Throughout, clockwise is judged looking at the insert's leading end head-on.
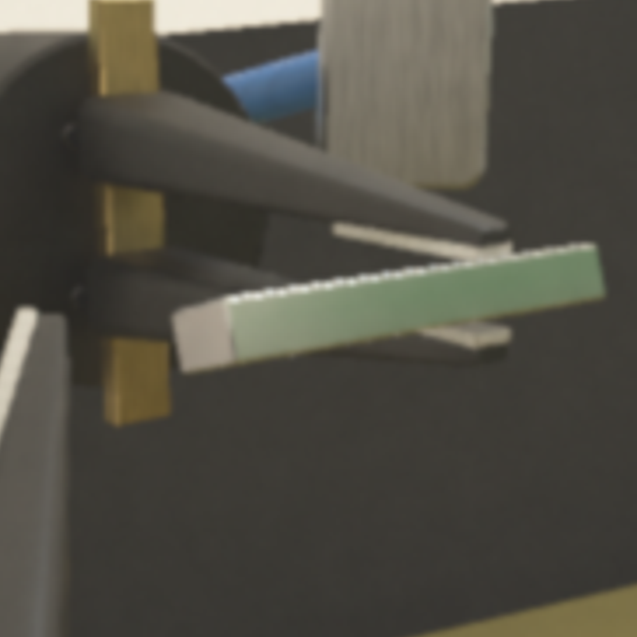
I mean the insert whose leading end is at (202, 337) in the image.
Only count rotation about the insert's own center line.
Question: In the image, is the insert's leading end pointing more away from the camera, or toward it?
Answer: Toward
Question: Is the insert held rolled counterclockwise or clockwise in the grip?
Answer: Counterclockwise
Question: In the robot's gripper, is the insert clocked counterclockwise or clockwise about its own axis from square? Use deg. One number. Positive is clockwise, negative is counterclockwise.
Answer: -17
